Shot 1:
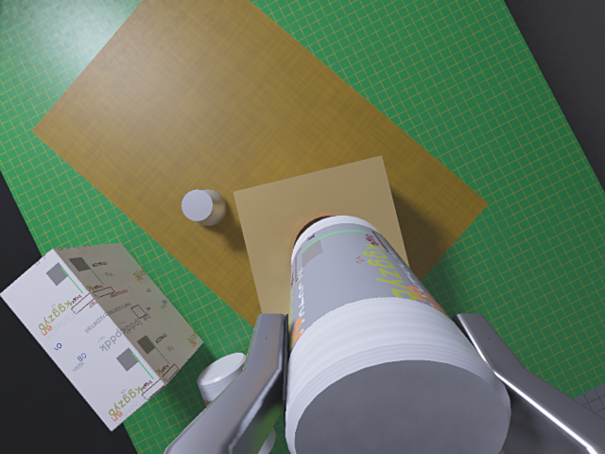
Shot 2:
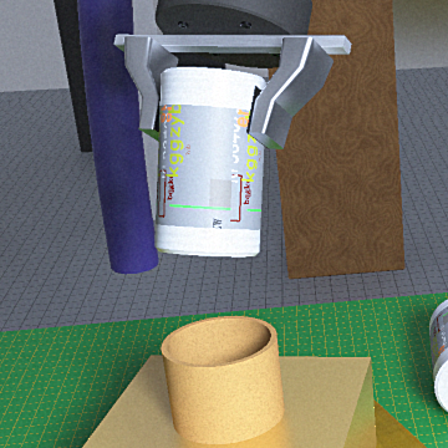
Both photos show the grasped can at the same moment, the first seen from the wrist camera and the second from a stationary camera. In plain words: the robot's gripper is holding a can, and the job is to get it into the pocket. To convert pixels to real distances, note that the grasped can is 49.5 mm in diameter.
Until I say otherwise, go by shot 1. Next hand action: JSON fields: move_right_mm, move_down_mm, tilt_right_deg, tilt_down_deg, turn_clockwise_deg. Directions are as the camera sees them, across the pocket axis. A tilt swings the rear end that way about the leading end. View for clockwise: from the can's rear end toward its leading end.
{"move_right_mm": 0.1, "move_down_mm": 0.5, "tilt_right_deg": -1, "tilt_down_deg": -20, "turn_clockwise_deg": 0}
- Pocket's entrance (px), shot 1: x=330, y=252
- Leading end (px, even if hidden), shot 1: x=339, y=260
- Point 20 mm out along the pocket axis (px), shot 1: x=333, y=255
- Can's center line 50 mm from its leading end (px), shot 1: x=361, y=327
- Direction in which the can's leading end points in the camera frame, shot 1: [0.00, -0.34, 0.94]
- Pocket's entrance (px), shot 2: x=219, y=340
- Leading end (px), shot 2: x=207, y=253
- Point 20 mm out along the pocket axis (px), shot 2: x=214, y=304
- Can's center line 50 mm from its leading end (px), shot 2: x=211, y=150
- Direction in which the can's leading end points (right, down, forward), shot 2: [-0.06, 1.00, 0.07]
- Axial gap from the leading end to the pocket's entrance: 47.7 mm
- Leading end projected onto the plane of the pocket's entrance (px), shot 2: x=219, y=340
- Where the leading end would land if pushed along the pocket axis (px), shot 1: x=330, y=252
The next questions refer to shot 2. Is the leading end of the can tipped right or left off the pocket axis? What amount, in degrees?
Left, 10°
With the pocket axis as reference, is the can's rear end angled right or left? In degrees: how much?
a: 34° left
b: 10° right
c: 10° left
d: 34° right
b
